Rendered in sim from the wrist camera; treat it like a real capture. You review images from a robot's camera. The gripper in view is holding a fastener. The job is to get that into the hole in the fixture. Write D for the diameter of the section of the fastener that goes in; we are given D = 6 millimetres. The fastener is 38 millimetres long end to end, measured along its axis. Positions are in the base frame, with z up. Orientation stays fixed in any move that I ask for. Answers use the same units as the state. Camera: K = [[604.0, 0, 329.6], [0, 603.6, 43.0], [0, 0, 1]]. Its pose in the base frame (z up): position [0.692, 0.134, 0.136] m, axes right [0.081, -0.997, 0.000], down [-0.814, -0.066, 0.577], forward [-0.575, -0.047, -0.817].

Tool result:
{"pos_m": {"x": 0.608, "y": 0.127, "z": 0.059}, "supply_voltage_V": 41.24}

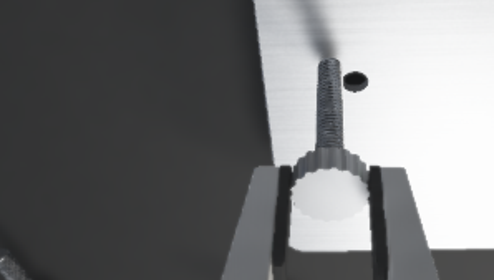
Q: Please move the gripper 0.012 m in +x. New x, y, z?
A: {"x": 0.620, "y": 0.127, "z": 0.059}
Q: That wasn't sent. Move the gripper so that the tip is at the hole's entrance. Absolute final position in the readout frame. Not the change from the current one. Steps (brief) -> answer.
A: Now at {"x": 0.608, "y": 0.127, "z": 0.059}
Move by {"x": -0.006, "y": -0.006, "z": -0.002}
x: 0.608 - 0.006 = 0.602
y: 0.127 - 0.006 = 0.121
z: 0.059 - 0.002 = 0.057
Answer: {"x": 0.602, "y": 0.121, "z": 0.057}
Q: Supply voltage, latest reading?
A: 41.24 V
